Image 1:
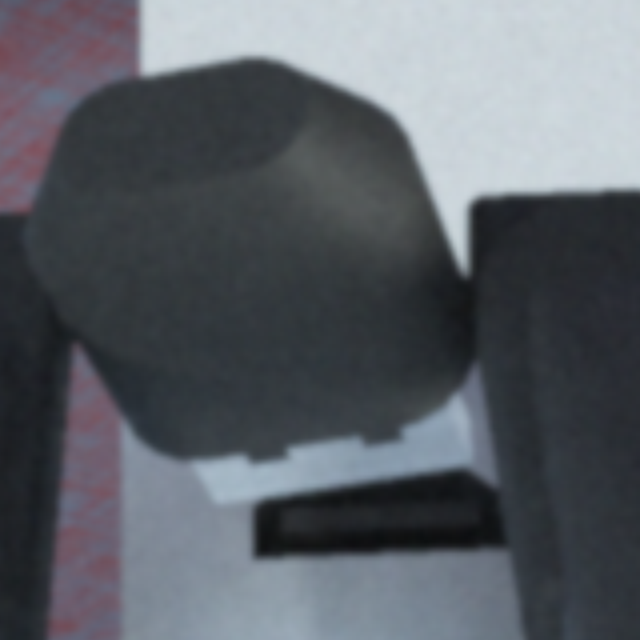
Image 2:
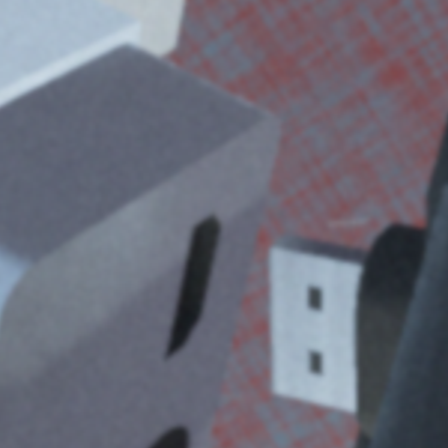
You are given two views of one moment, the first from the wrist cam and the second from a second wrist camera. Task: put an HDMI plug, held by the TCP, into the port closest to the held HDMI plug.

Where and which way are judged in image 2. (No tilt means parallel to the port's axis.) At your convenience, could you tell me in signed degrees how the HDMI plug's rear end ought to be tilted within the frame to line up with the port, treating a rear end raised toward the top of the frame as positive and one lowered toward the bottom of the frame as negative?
-15°

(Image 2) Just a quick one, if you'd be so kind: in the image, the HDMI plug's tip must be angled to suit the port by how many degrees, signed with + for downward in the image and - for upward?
-15°

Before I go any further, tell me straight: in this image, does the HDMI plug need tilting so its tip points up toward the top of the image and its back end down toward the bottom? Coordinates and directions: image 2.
Yes

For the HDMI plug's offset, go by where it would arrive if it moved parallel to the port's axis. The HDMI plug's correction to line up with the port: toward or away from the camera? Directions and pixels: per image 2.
Away

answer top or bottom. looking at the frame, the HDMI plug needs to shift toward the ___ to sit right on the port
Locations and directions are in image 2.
bottom
